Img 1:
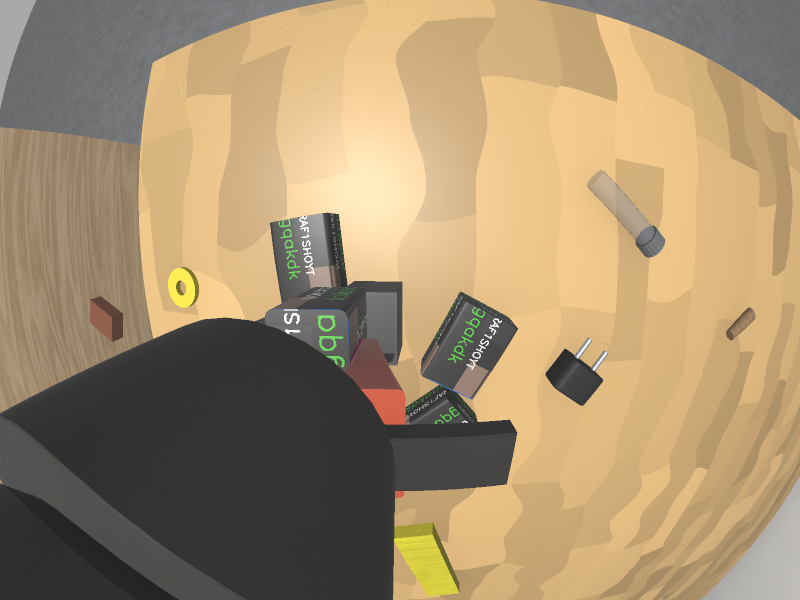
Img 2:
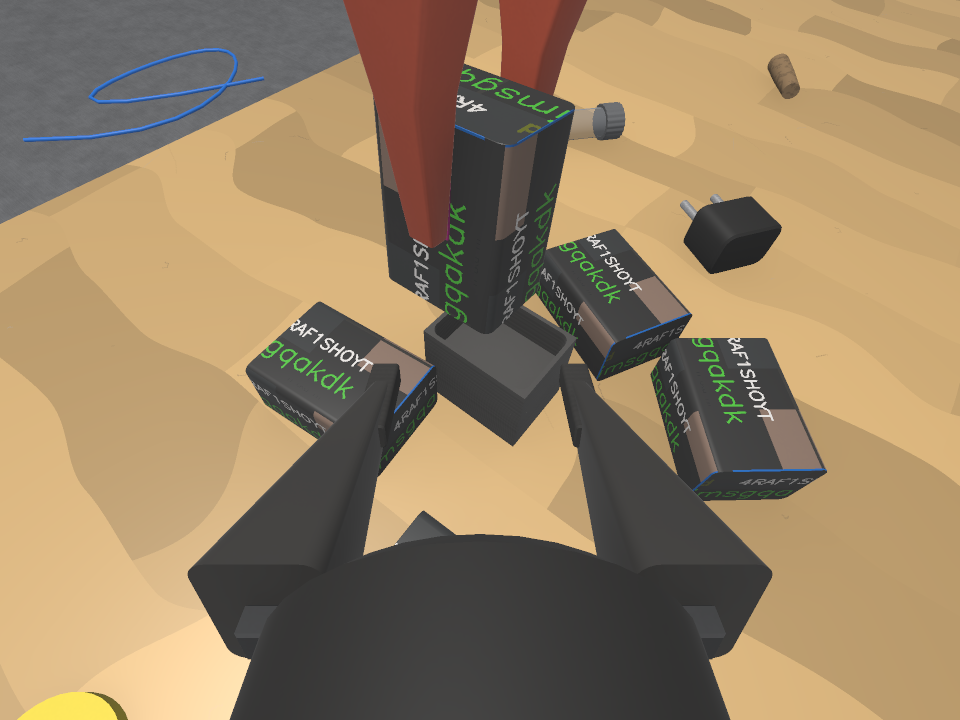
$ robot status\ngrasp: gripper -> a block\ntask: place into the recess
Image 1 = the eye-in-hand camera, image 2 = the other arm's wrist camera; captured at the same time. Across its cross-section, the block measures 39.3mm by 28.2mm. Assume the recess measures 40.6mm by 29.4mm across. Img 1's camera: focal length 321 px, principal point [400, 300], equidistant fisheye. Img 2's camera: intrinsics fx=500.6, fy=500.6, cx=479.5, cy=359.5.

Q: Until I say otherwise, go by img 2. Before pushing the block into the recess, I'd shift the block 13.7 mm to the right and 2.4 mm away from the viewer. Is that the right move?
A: No. Tilt the block's rear end 6° toward the viewer, pivoting on its leading end. Then make that move, and guide it straight in.
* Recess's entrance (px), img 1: [368, 329]
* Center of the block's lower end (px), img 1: [338, 326]
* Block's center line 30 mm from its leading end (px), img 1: [324, 345]
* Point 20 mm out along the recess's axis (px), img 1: [361, 341]
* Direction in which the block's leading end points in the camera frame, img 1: [0.00, -0.17, 0.99]
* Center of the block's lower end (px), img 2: [463, 281]
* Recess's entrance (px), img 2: [500, 334]
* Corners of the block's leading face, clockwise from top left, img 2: [384, 276], [444, 235], [541, 287], [487, 337]
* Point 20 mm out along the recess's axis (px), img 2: [505, 296]
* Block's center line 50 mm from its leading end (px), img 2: [472, 115]
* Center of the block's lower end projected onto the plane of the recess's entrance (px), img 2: [461, 336]
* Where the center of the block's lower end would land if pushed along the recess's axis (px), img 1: [351, 312]

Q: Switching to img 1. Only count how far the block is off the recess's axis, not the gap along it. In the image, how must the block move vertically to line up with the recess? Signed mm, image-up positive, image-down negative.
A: -10.0 mm

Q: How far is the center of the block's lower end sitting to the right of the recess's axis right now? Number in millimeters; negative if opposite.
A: -9.6

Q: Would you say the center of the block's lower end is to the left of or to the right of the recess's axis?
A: Left

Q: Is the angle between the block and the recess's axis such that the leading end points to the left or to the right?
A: Left

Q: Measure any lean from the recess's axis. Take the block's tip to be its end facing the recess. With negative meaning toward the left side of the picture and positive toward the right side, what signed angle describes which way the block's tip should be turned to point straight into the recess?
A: +6°
